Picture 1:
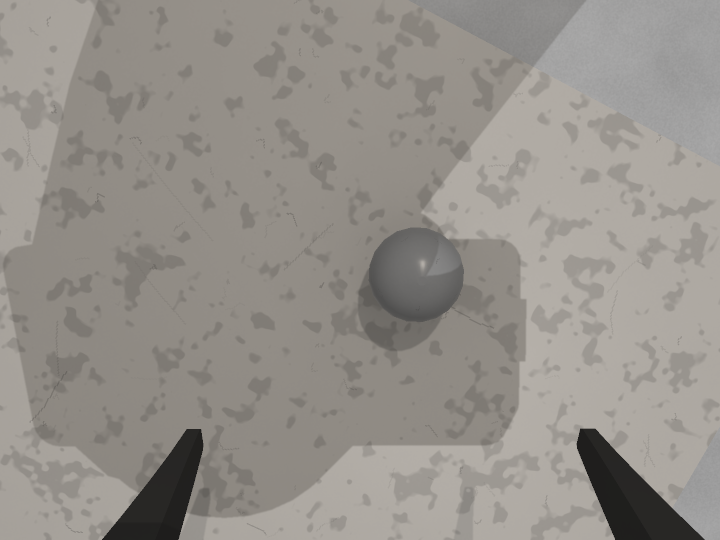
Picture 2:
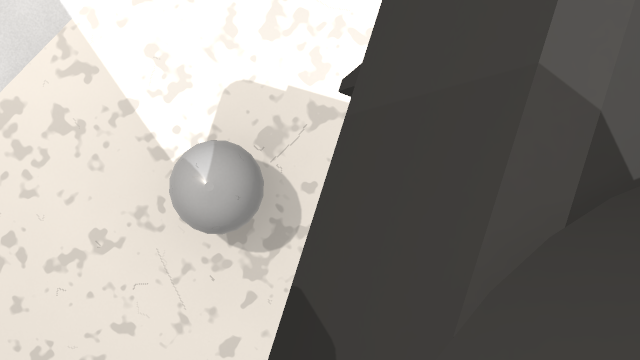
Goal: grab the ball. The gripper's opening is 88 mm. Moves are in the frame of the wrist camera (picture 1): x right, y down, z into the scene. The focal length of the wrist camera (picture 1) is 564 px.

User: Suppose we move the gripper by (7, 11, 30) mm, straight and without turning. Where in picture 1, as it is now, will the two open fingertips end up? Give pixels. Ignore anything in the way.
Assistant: (254, 445) and (561, 445)

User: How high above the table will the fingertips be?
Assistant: 39 mm

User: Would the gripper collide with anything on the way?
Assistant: No.
